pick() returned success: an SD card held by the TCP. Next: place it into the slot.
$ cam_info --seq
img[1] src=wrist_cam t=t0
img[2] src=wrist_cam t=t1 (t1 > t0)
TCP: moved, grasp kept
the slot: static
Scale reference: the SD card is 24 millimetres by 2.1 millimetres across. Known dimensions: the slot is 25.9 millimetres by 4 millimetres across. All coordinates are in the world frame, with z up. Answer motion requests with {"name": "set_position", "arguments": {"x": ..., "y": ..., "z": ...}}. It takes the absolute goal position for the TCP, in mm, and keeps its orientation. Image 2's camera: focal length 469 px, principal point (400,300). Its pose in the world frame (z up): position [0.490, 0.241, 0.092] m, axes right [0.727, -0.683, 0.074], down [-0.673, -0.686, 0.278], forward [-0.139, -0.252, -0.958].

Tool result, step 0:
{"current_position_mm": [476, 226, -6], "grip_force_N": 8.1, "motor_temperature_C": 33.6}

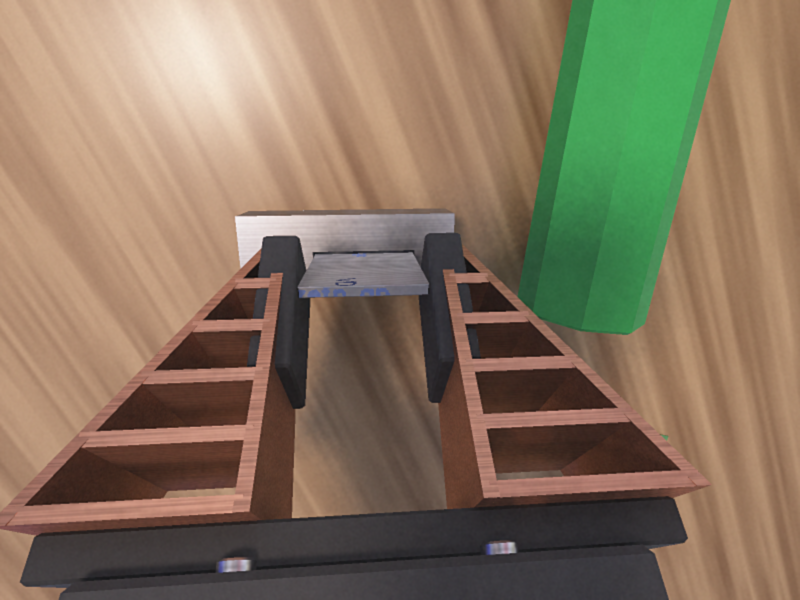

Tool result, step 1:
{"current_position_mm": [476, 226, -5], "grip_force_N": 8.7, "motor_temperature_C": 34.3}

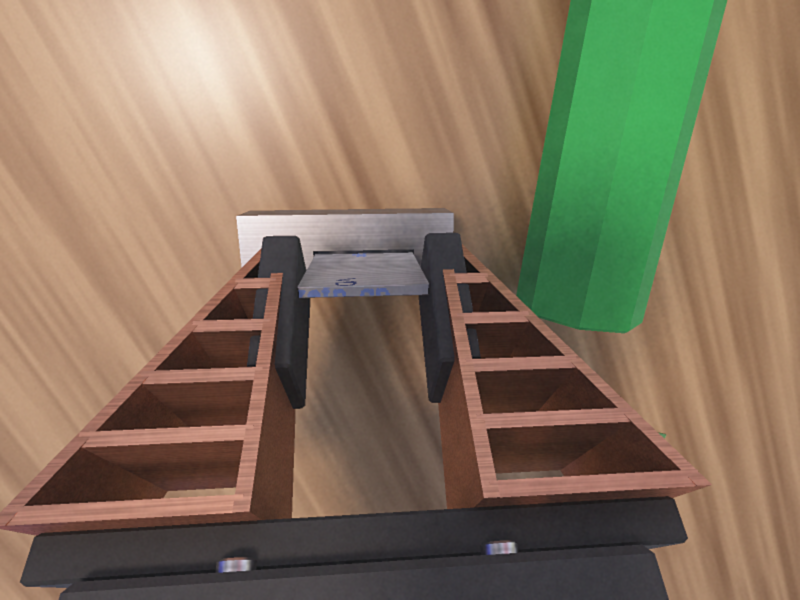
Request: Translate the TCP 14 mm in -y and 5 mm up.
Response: {"name": "set_position", "arguments": {"x": 476, "y": 212, "z": 0}}

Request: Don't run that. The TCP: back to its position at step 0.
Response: {"name": "set_position", "arguments": {"x": 476, "y": 226, "z": -6}}

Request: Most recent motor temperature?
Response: 34.3 C
